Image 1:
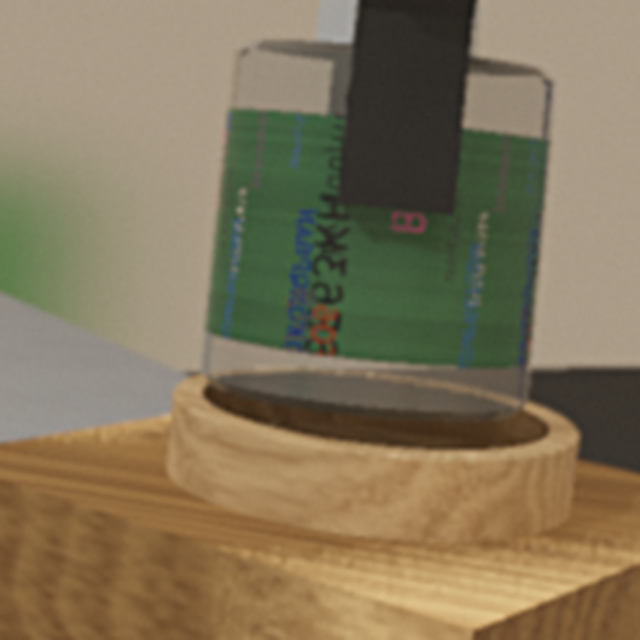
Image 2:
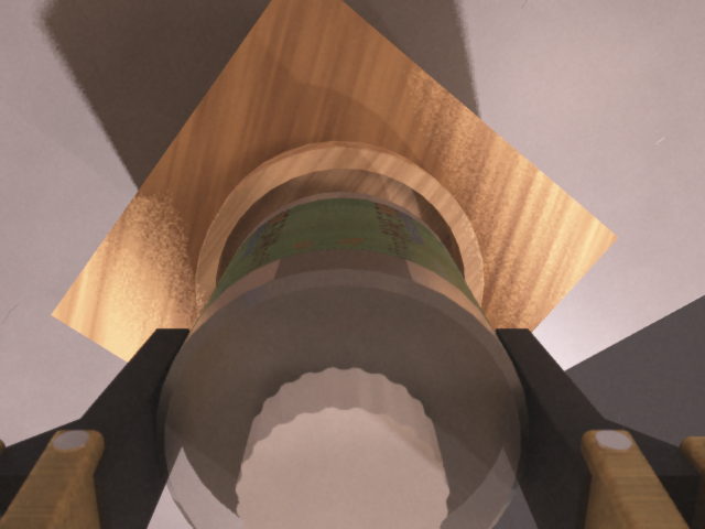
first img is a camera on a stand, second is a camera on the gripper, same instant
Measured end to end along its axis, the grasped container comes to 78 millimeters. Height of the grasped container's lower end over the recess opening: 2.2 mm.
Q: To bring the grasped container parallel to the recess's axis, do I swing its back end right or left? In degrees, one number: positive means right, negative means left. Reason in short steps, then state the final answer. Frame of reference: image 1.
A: Leading end at (362, 395)
30 mm back along its center line: (377, 241)
If it were straight, that would be at (377, 242)
The difference has a component of 0.9 px left
At about 5.13 px/mm, that's 0.9 / 5.13 = 0.2 mm
Its back end leans asin(0.2 / 30) = 0° that way
Answer: 0

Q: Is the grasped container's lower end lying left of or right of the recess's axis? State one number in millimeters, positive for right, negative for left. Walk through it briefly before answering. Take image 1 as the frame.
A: Leading end at (362, 395), recess at (375, 407)
Gap along the axis ≈ 2.2 mm
Pushed straight in, it lands at (360, 406)
Its miss has a component of 14.9 px left
Scale that way ≈ 5.14 px/mm
Offset = 14.9 / 5.14 = 2.9 mm
Answer: -2.9

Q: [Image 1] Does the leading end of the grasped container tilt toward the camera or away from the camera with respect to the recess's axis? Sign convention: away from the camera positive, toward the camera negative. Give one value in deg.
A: -4

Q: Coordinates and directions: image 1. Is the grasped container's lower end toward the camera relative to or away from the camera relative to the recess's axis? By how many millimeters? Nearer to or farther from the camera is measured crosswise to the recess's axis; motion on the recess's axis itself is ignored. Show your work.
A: Image 1: leading end at (362, 395), recess at (375, 407)
Image 2: leading end at (342, 306), recess at (341, 293)
Let g be the gap along the axis, d the offset away from image 1's camera, and s the offset to the right in image 1
s ≈ -2.9 mm
In image 1 it looks 2.1 mm out along the axis: 0.98 g + 0.19 d = 2.1
In image 2 it looks -0.5 mm across the axis (right is positive): -0.97 d + 0.26 s = -0.5
Solving: g = 2.2 mm, d = -0.3 mm
Answer: 0.3 mm toward
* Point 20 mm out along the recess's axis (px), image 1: (386, 306)
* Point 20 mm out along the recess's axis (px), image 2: (347, 322)
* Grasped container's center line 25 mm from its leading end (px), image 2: (342, 346)
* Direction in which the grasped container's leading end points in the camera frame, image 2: [0.00, -0.30, 0.95]
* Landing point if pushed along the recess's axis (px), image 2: (341, 303)
